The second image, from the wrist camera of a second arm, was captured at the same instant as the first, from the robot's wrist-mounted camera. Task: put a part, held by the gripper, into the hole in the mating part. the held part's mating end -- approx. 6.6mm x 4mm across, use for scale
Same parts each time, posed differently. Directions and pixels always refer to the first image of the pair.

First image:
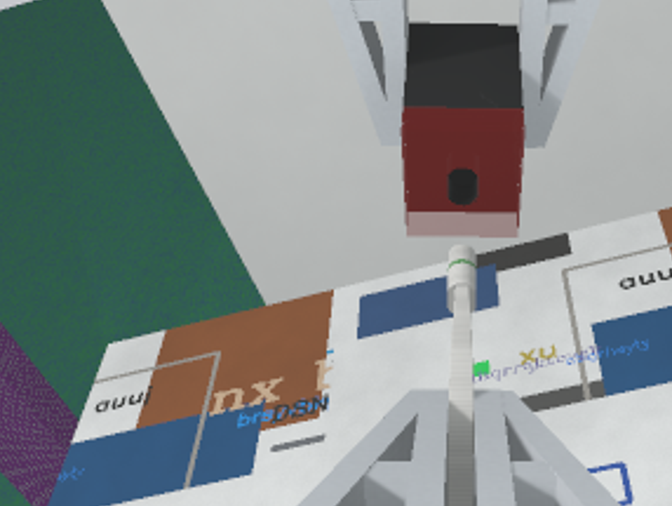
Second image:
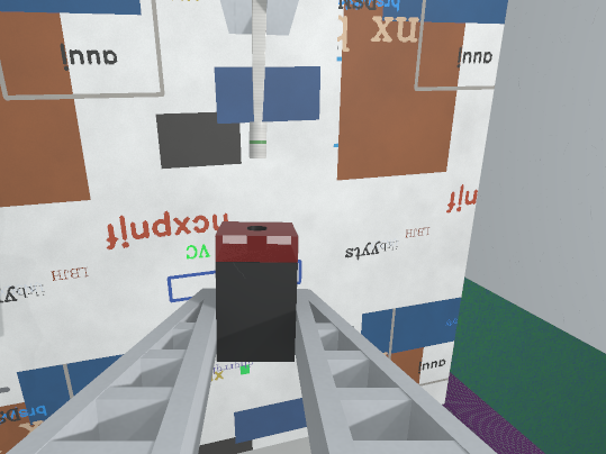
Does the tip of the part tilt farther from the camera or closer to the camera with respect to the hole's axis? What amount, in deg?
0.0°

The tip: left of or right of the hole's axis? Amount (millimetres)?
0.0 mm
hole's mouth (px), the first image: (462, 187)
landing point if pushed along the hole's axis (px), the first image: (462, 187)

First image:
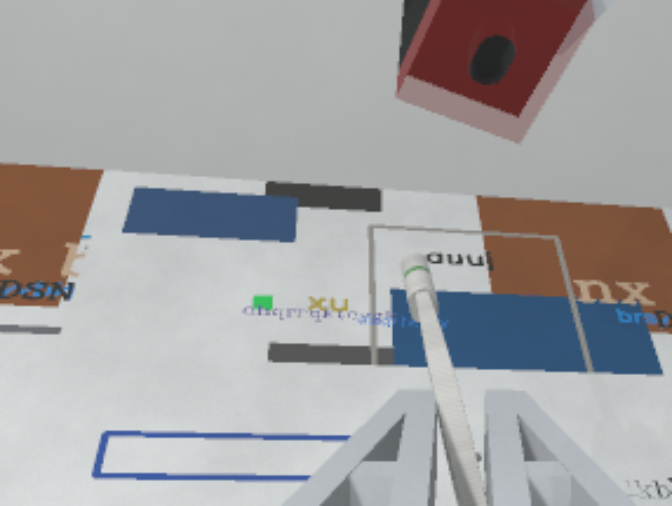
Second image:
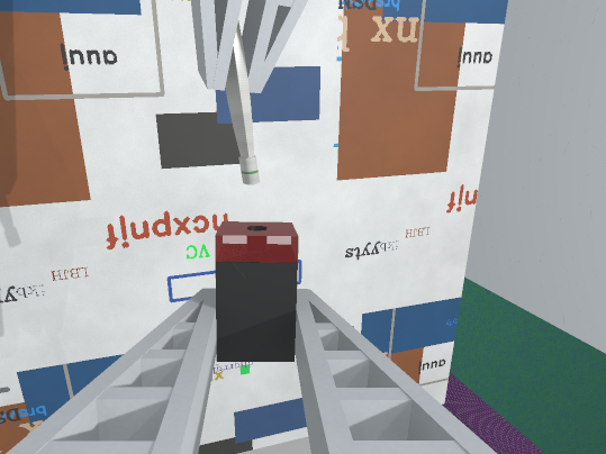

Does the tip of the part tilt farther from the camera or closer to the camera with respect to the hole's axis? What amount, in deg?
4.0° farther

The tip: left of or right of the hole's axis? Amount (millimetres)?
10.1 mm left
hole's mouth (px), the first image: (492, 60)
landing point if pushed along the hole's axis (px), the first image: (416, 226)
